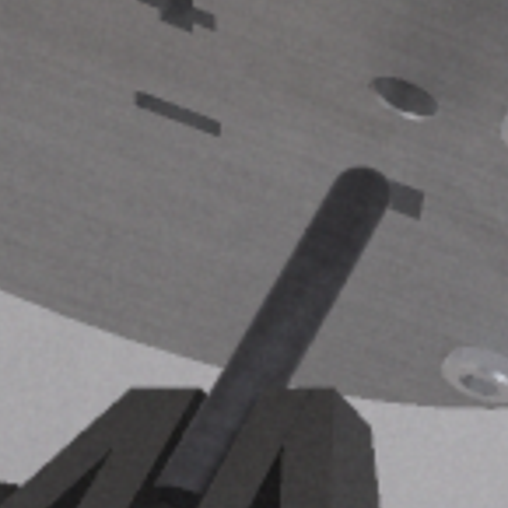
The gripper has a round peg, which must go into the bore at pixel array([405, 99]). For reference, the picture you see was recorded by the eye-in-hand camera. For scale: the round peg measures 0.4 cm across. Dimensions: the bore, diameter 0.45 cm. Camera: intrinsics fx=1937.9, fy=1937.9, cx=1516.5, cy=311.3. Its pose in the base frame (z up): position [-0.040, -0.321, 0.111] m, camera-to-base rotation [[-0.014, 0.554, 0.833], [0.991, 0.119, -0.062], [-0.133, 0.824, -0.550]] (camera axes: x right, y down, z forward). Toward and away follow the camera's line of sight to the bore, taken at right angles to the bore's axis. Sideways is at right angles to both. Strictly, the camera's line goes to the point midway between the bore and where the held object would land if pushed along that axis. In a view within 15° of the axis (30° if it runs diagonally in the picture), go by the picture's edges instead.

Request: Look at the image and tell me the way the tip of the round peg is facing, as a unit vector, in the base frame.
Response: [0.03, -0.03, -1.00]
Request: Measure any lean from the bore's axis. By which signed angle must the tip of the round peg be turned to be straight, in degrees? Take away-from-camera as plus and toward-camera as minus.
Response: -3°
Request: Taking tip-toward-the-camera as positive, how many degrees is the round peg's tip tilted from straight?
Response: -3 degrees
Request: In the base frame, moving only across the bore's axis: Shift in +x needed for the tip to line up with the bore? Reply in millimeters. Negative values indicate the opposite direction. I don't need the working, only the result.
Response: -5.4
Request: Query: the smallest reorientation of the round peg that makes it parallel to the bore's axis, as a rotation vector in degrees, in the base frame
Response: [2, 2, 0]
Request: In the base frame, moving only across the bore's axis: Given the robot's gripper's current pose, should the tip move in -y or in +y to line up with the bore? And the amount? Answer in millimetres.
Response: +y, 3.6 mm
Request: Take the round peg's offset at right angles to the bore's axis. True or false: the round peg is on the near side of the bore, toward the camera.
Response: False
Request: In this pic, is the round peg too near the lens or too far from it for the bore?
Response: Too far
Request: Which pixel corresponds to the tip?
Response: (373, 172)
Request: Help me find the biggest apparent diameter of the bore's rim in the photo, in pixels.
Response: 70 px
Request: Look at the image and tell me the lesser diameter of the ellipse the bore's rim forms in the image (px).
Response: 30 px
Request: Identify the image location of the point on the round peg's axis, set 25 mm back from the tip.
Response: (211, 455)
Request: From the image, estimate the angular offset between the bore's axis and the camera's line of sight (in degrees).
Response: 61°
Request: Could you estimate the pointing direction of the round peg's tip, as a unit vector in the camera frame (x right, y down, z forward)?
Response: [0.10, -0.81, 0.58]
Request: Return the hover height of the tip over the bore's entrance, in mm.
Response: 3.2 mm
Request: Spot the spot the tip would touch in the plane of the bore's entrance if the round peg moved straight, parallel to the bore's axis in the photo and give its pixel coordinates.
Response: (392, 139)
